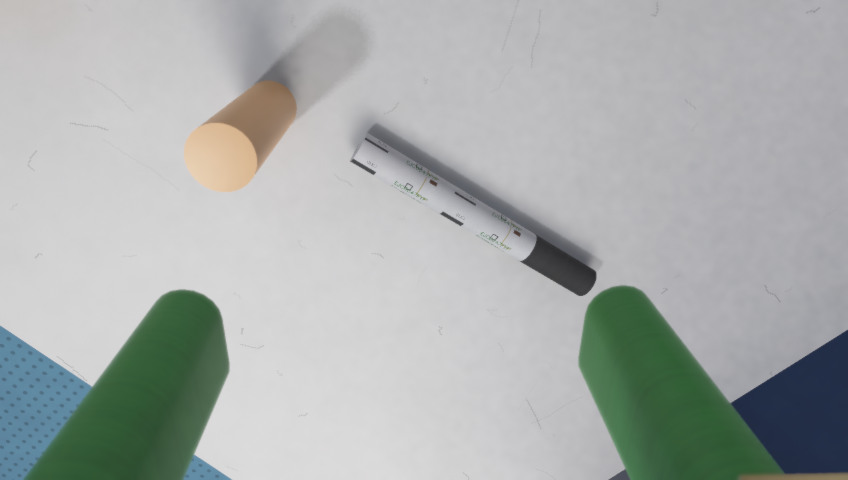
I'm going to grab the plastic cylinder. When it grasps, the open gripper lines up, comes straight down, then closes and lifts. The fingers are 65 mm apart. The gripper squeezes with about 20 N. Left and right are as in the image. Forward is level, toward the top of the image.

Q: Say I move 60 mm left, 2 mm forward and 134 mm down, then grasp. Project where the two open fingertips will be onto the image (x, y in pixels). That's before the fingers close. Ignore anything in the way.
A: (162, 140) and (331, 141)

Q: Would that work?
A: Yes.

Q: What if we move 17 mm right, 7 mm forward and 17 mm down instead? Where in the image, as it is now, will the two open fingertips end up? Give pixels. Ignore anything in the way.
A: (330, 263) and (644, 261)

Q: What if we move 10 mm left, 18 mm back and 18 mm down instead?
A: (213, 362) and (504, 358)

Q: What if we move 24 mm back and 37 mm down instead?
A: (279, 333) and (529, 330)

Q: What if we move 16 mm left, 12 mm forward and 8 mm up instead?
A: (101, 311) and (507, 306)

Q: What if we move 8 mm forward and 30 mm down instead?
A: (258, 231) and (546, 230)

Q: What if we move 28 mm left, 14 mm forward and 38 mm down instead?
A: (139, 196) and (424, 196)

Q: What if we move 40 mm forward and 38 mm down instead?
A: (248, 78) and (551, 80)

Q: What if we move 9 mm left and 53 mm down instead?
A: (247, 224) and (491, 223)
